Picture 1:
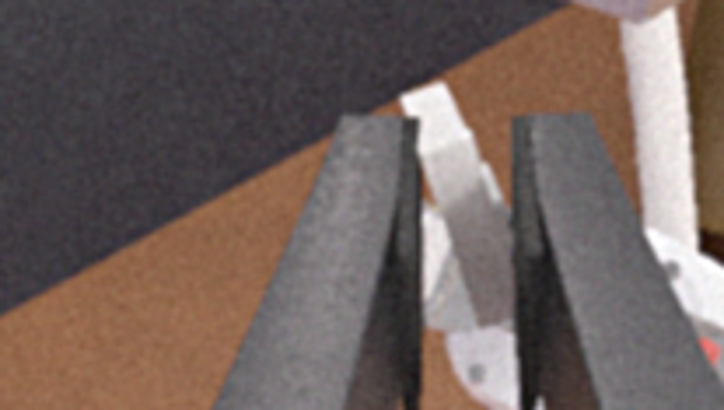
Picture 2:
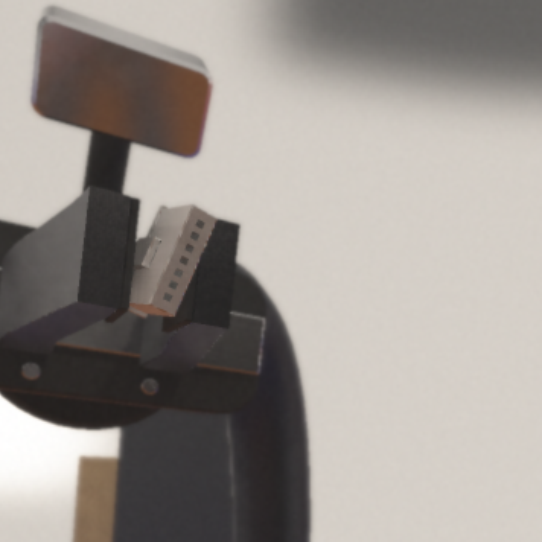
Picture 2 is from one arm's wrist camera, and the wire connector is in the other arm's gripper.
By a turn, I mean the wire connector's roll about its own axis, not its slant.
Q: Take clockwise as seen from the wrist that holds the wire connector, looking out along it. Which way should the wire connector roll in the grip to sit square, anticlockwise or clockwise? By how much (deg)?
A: 16 degrees clockwise
